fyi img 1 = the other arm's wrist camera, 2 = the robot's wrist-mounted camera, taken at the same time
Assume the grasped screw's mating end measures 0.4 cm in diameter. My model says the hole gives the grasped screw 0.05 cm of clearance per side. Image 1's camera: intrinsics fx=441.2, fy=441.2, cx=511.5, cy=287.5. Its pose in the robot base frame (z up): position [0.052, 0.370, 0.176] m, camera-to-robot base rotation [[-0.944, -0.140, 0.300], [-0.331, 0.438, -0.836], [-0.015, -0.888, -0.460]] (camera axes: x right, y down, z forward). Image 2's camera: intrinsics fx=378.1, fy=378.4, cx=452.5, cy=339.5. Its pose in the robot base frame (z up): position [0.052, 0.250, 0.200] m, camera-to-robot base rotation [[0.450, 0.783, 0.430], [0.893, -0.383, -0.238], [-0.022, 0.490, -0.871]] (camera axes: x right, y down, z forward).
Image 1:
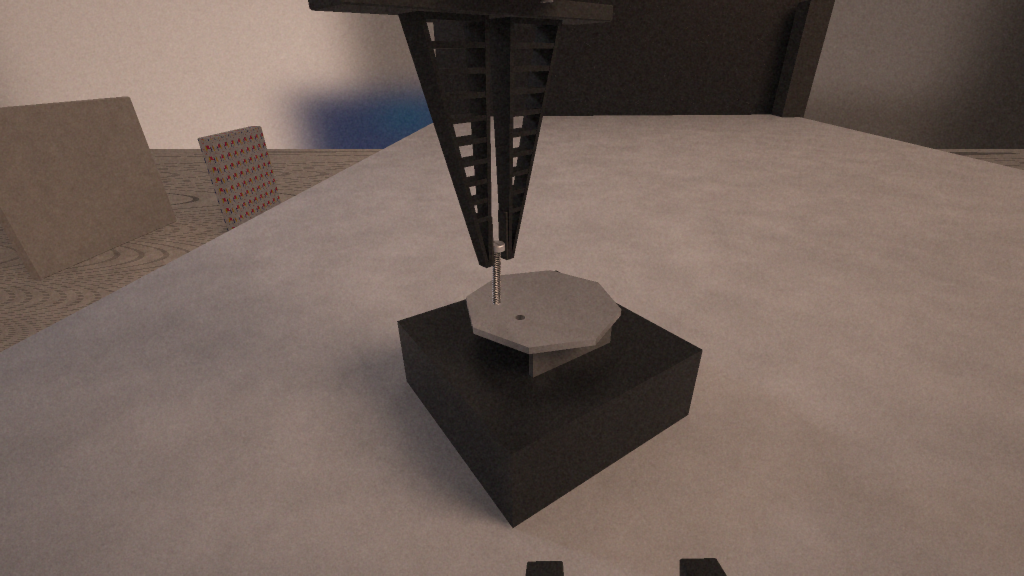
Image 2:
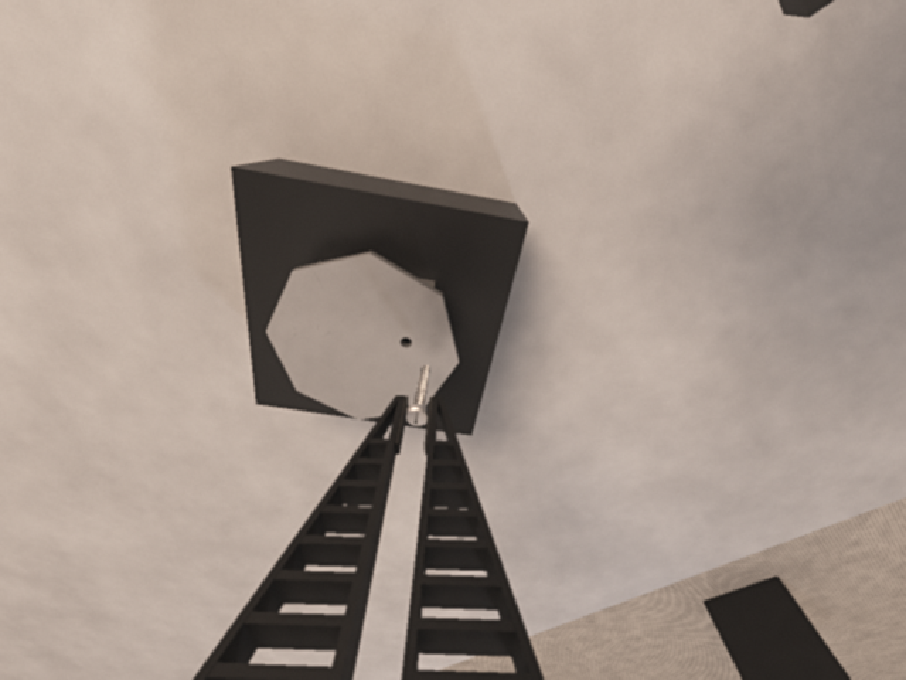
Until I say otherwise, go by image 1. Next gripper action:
Shift the grasped screw 11.2 mm right and 0.7 mm to the far side. Then slide it straight in.
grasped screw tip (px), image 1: [496, 303]
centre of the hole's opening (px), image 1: [520, 317]
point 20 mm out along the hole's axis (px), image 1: [519, 281]
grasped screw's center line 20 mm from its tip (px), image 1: [496, 265]
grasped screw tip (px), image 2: [425, 368]
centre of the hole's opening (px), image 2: [406, 342]
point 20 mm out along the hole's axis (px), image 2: [399, 369]
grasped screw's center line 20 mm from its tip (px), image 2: [420, 398]
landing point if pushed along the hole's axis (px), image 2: [427, 357]
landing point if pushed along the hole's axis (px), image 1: [497, 318]
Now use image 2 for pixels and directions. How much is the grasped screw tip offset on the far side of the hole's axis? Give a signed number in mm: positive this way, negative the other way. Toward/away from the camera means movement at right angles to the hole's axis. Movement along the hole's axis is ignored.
5.1
